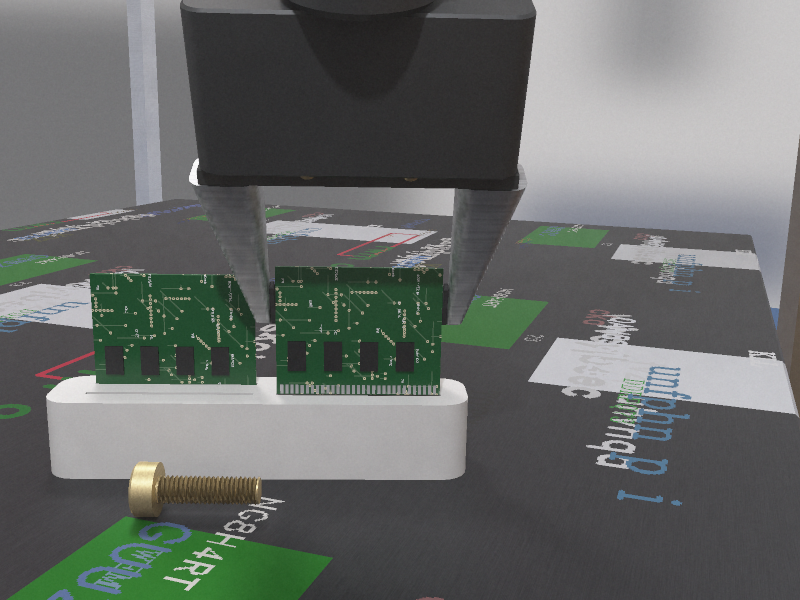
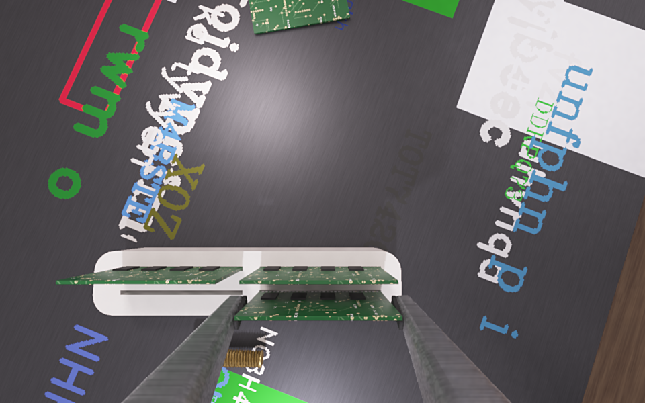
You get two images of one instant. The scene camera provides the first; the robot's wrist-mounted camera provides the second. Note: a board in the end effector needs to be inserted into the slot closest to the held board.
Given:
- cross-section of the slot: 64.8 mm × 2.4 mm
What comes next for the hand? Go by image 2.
It's lined up and straight, so guide it straight in.
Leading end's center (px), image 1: [358, 394]
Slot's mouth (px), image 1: [358, 394]
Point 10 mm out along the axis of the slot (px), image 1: [358, 370]
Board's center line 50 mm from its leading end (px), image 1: [359, 269]
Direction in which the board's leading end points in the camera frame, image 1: [-0.02, 0.97, 0.23]
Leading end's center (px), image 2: [320, 292]
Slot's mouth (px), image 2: [320, 292]
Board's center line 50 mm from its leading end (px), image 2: [318, 317]
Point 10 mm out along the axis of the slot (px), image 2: [320, 296]
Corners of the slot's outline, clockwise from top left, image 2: [259, 290], [380, 290], [380, 294], [259, 294]
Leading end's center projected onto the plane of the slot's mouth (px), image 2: [320, 292]
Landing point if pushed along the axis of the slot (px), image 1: [358, 394]
